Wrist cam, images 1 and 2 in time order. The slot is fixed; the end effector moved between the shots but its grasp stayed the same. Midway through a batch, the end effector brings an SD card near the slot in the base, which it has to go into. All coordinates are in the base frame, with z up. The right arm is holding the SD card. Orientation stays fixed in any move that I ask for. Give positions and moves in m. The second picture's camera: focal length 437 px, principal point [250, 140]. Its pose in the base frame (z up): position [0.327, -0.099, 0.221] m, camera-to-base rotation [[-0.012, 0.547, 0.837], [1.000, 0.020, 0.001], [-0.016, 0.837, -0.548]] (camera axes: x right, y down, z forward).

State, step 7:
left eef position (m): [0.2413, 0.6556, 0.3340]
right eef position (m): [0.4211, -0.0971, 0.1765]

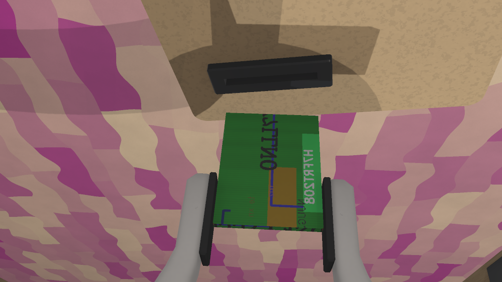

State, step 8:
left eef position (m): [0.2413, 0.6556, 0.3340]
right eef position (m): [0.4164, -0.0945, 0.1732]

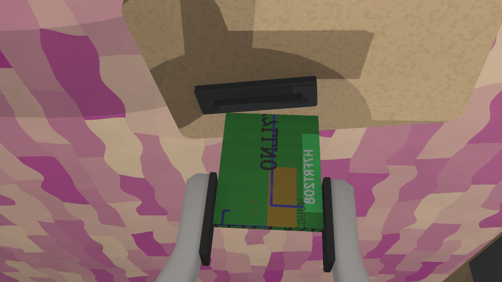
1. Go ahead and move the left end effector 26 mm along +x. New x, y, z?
[0.2673, 0.6556, 0.3340]
